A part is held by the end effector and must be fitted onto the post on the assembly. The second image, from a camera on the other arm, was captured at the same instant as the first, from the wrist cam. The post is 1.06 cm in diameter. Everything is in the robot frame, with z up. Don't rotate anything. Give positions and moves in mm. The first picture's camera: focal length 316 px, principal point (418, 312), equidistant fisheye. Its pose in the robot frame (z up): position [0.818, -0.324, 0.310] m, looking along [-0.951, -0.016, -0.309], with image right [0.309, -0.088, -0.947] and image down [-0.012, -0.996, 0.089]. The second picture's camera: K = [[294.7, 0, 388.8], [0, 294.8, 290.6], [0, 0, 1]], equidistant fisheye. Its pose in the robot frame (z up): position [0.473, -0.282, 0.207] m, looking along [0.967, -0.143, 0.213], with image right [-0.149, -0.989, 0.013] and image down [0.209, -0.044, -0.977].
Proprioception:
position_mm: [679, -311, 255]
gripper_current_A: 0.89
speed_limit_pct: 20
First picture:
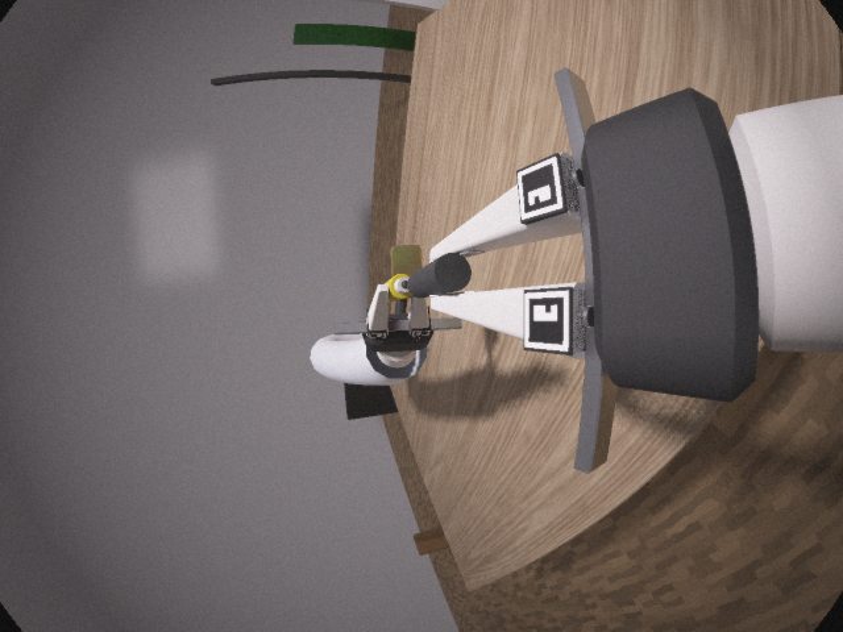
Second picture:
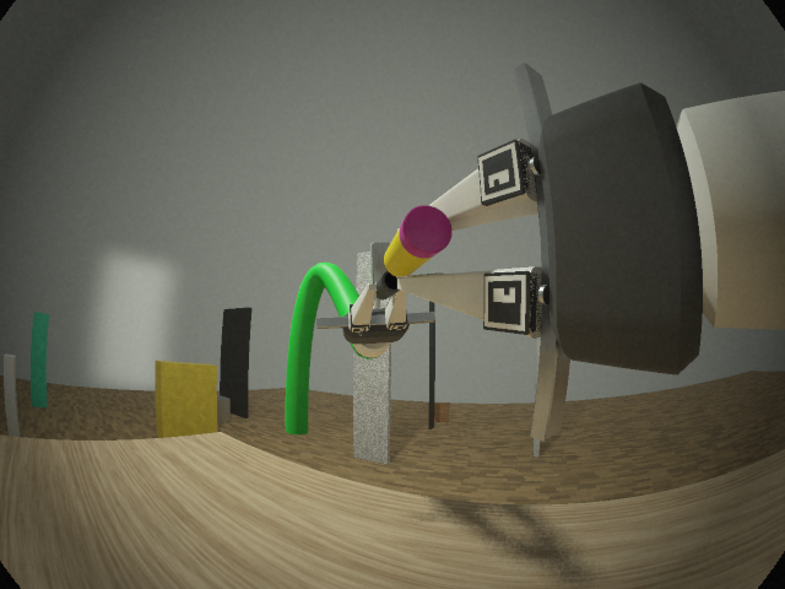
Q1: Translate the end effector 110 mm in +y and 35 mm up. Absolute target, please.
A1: [679, -201, 290]

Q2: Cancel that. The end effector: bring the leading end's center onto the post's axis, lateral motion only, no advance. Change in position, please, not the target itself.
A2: [0, 3, 4]
